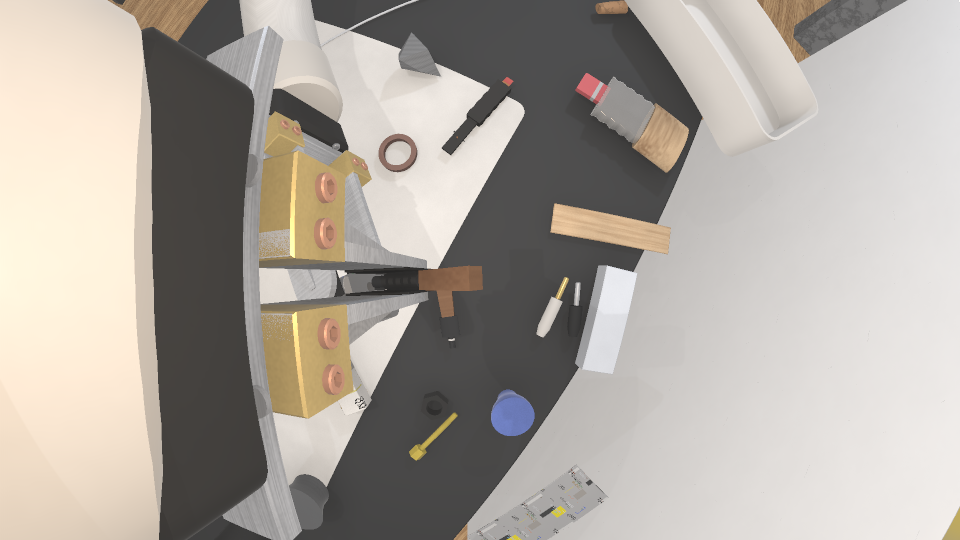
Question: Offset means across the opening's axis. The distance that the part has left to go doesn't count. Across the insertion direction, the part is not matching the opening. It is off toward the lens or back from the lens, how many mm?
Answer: Toward the lens, 6.4 mm.
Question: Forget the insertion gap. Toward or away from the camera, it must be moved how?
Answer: Away from the camera
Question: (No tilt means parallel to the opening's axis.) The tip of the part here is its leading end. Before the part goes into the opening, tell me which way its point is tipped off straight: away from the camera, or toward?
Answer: Away
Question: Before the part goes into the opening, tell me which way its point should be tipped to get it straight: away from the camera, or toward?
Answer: Toward
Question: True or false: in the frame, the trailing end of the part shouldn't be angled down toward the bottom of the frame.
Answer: True
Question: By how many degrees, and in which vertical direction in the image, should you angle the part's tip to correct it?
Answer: 16° down
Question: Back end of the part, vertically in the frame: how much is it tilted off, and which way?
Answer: 16°, down
